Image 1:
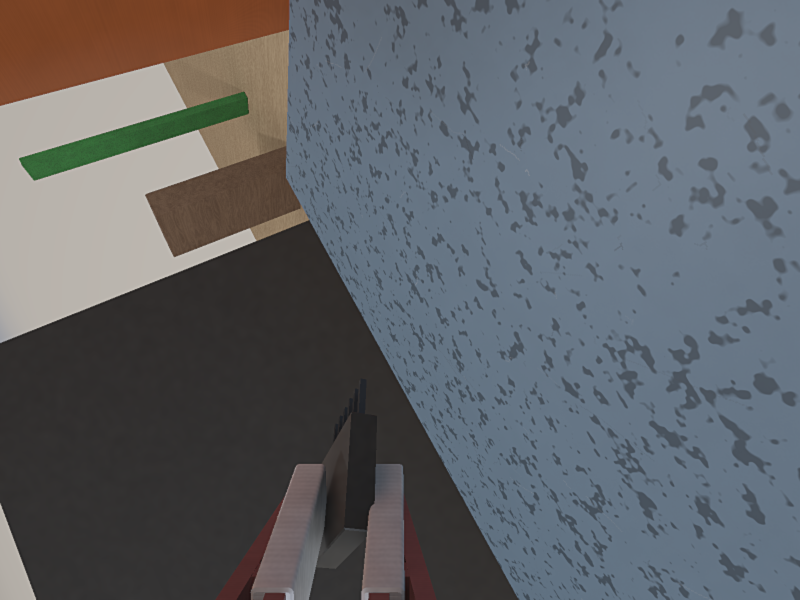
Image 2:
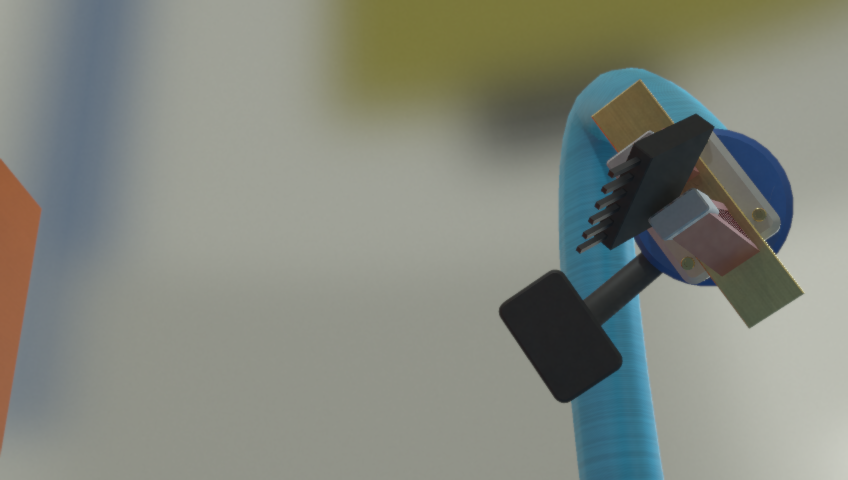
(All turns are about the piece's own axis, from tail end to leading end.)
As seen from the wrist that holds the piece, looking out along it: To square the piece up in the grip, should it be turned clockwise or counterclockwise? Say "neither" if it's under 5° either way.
counterclockwise
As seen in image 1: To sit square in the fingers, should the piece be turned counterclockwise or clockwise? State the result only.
counterclockwise
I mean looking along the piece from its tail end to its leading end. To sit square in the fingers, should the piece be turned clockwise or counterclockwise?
counterclockwise
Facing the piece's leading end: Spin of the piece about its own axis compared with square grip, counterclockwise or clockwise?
counterclockwise
